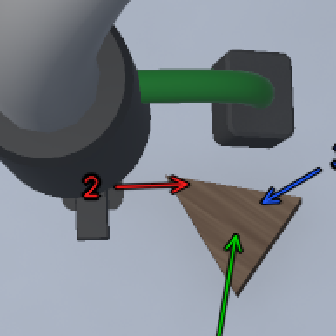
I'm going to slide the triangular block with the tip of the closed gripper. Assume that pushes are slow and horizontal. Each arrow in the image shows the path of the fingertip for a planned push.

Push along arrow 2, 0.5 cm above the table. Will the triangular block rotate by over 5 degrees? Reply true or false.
true
